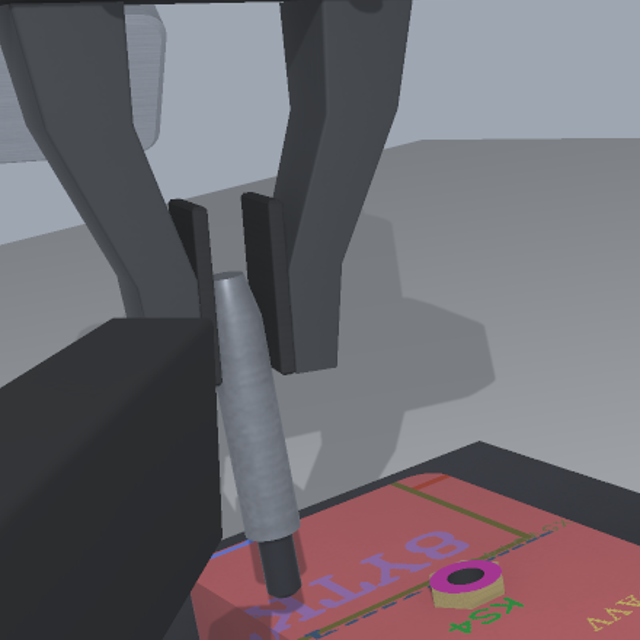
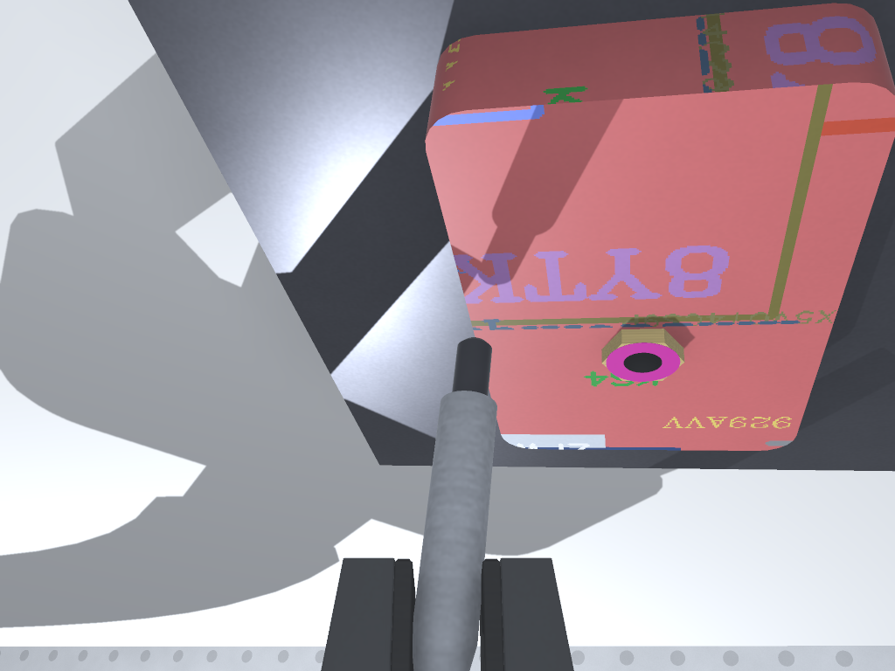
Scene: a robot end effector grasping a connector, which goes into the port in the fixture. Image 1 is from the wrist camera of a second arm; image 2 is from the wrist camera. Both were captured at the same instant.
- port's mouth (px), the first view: (465, 576)
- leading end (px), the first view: (285, 592)
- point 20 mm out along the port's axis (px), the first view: (448, 463)
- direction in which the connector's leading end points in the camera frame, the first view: [0.12, 0.96, 0.25]
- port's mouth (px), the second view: (642, 362)
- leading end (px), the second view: (475, 344)
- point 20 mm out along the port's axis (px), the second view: (646, 473)
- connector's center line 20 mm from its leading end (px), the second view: (463, 459)
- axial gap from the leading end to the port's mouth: 4.1 mm
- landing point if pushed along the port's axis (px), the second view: (477, 322)
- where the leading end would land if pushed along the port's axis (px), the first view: (289, 615)
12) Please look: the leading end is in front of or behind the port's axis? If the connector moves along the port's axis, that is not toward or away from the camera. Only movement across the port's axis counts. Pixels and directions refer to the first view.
in front
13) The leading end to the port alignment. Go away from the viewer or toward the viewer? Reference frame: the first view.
away
